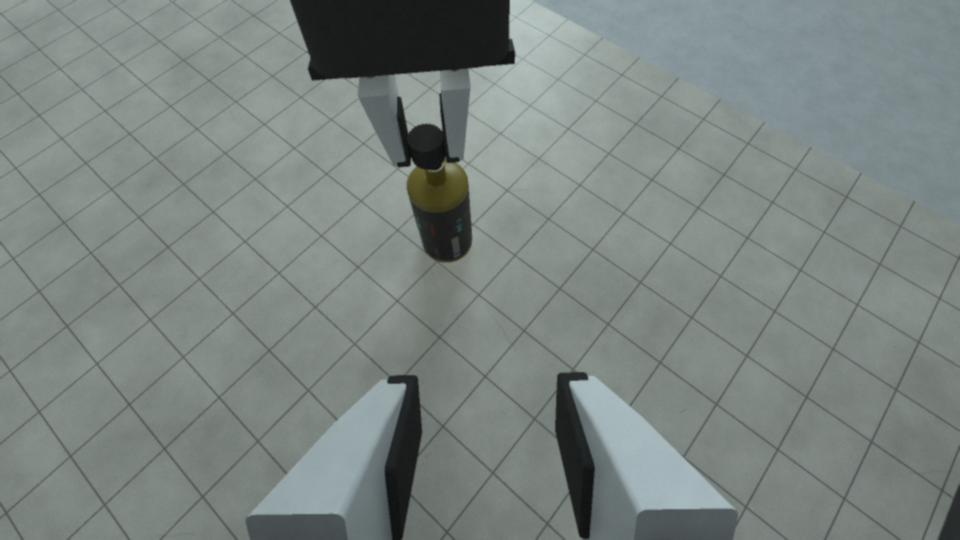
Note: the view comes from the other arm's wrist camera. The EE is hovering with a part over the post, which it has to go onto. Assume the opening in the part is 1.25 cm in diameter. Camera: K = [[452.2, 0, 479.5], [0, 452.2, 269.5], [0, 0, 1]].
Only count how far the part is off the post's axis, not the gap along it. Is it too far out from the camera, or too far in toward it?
Too far in toward the camera, 1.8 mm.
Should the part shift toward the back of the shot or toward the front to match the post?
Toward the back
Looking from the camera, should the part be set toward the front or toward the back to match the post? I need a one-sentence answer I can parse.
It should be set toward the back.
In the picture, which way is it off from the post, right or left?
left
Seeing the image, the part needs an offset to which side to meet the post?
The right
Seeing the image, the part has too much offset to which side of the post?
The left
